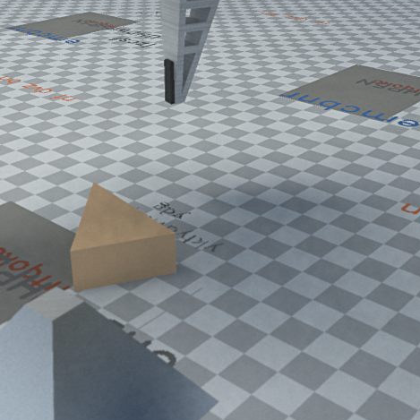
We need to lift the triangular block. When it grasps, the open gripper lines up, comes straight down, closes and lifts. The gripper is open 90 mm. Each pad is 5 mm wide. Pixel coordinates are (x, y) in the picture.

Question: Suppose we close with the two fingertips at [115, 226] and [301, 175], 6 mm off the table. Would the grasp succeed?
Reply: No.
